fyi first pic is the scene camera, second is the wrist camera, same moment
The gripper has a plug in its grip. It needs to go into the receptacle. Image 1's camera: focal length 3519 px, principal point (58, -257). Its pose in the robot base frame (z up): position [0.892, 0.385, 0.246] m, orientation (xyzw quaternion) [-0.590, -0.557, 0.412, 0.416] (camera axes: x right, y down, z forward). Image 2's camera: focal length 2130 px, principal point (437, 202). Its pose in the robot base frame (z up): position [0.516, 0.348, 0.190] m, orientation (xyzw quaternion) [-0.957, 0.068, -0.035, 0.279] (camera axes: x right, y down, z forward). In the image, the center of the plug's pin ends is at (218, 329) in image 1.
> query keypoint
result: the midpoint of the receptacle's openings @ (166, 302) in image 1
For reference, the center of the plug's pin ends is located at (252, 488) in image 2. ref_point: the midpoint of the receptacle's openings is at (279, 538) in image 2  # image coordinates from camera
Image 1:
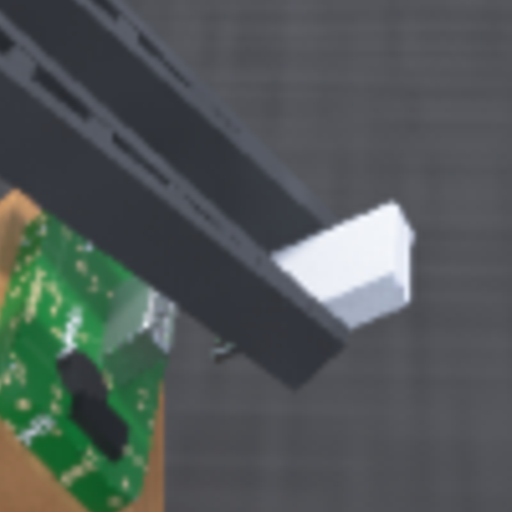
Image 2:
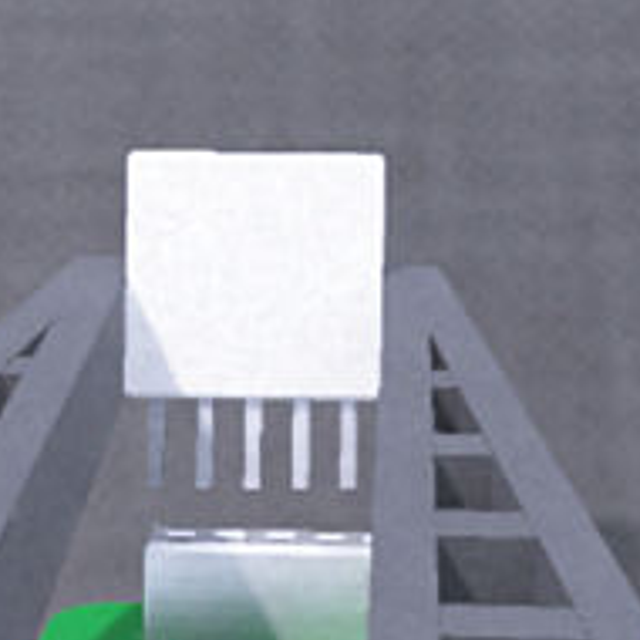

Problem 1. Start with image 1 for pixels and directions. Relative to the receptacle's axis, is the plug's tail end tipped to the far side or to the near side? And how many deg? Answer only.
5.2° to the far side

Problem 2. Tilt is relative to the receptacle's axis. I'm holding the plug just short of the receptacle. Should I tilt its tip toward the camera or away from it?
Away from the camera.

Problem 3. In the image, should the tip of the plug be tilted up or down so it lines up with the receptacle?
down

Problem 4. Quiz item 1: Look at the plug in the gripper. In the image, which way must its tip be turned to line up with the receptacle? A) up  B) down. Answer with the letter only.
B

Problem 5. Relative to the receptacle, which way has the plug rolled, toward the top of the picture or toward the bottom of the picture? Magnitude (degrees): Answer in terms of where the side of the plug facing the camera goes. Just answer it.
0.1° down

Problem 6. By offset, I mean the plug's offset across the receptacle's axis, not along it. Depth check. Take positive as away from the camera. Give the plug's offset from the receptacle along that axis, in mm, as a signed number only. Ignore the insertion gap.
+4.8

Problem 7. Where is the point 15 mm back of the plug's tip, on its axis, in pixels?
(331, 282)

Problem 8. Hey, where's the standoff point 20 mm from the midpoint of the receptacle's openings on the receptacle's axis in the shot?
(295, 207)

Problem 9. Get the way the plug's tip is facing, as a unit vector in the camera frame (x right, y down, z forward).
[-0.88, 0.42, 0.24]

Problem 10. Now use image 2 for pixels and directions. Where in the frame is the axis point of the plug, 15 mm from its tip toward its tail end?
(256, 283)

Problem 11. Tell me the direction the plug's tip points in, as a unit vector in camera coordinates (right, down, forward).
[-0.01, 0.99, -0.10]

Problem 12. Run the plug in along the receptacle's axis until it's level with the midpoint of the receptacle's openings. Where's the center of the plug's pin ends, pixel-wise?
(252, 508)

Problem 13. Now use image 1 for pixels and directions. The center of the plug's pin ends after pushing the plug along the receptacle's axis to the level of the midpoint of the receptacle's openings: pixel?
(208, 336)

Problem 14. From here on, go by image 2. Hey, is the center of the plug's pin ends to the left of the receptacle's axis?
Yes

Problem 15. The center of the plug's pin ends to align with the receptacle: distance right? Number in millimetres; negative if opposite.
2.0

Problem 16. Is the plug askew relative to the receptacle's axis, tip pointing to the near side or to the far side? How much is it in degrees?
13.3° to the near side
